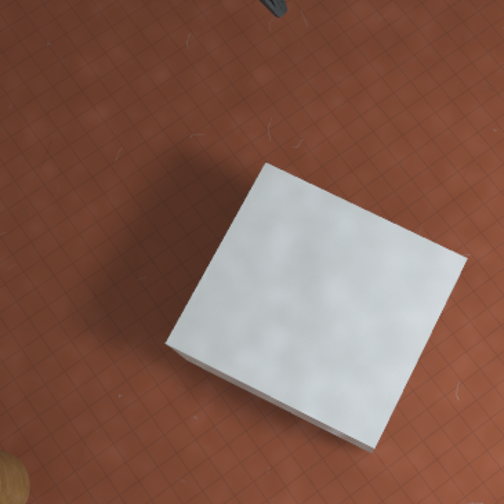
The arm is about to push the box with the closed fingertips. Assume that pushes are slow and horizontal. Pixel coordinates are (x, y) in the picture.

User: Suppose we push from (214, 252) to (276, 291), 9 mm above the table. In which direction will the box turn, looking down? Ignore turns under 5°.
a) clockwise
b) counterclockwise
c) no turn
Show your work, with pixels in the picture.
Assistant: In the picture, it goes mostly right.
The center of mass is at (320, 312). Projected to the push's height, it's at (321, 320).
The push's line passes through the center of mass.
Pushing right, through the center of mass, slides it with almost no turn.
Answer: c
